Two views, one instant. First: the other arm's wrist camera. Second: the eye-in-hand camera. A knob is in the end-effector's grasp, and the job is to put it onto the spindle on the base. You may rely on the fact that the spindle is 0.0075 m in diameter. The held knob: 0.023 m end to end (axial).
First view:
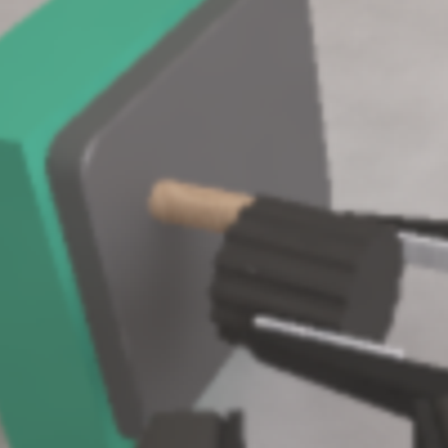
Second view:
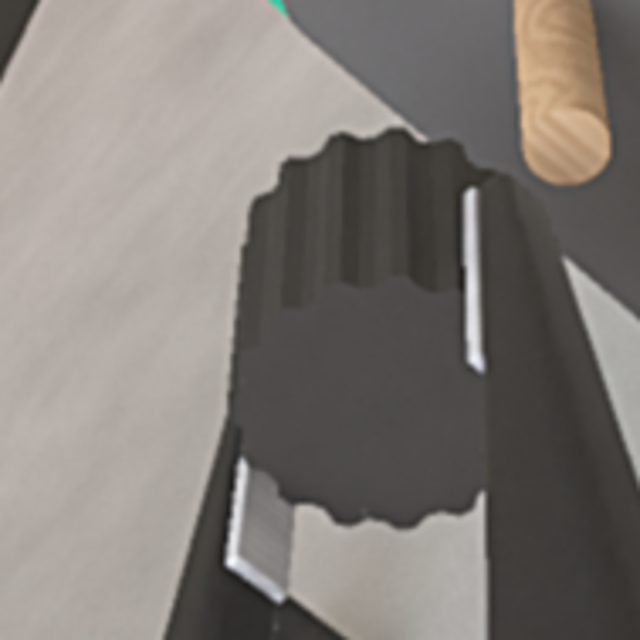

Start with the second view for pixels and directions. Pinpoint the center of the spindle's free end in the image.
(567, 147)
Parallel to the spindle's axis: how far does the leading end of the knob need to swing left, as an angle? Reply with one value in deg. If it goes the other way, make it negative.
-1
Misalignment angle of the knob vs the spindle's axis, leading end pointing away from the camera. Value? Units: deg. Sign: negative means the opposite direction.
-2
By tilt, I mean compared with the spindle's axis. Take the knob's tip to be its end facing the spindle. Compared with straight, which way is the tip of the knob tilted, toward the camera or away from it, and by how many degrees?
Toward the camera, 2°
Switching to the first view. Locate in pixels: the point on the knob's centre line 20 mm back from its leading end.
(358, 298)
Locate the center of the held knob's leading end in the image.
(247, 268)
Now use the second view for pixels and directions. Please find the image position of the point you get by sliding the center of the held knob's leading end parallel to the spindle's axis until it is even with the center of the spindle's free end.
(385, 244)
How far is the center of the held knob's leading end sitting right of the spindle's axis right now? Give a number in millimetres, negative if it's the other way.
-16
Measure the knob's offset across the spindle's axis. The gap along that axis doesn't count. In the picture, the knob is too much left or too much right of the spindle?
Too much left
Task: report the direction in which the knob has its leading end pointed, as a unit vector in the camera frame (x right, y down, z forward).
[0.00, -0.47, 0.88]
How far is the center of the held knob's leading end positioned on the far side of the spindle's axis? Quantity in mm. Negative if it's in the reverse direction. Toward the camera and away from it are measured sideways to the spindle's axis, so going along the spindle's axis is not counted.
9
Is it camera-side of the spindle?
No.
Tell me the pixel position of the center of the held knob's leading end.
(385, 248)
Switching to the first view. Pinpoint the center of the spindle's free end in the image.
(294, 226)
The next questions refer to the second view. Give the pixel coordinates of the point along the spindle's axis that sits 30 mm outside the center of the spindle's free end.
(587, 341)
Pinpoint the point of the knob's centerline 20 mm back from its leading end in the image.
(386, 387)
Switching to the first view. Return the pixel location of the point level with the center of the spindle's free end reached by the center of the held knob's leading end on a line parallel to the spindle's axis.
(243, 268)
